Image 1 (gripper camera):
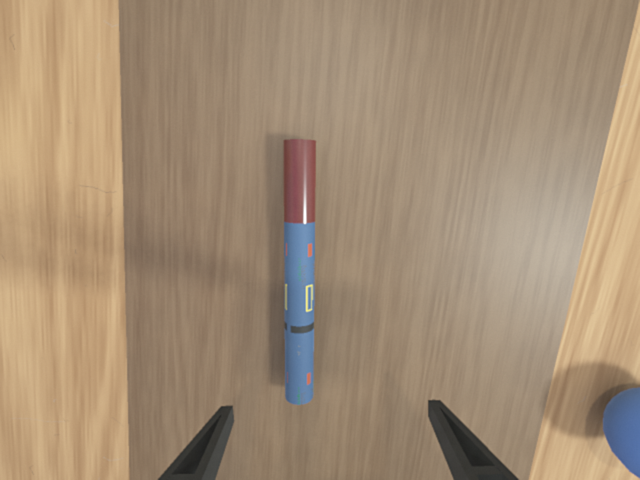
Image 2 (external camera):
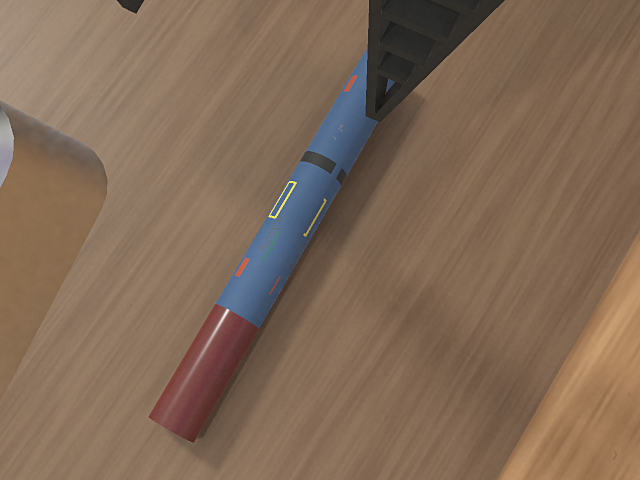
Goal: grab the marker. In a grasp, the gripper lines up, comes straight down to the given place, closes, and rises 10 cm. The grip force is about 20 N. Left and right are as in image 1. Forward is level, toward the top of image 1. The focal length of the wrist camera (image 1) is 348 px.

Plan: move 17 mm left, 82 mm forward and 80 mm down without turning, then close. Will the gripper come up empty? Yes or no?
No

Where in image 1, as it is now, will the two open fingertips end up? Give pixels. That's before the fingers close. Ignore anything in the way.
(231, 163) and (355, 158)

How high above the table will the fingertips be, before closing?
5 mm

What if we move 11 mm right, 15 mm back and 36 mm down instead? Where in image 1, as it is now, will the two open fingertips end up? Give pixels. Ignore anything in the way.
(282, 388) and (427, 384)

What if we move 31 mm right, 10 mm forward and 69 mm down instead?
(326, 305) and (449, 301)
